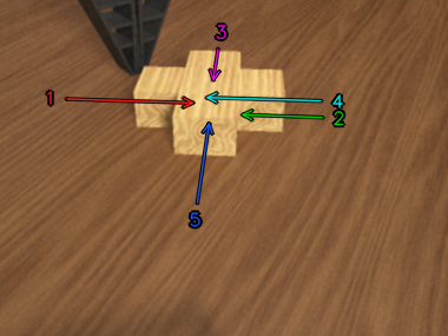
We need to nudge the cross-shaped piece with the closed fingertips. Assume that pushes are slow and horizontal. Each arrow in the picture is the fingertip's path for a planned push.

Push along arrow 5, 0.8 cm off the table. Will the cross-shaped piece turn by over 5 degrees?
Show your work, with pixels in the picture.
The push goes from [197, 203] to [209, 123].
In the picture, it goes mostly up.
The center of mass is at [210, 97].
The push's line passes through the center of mass.
Pushing up, through the center of mass, slides it with almost no turn.
Answer: No.
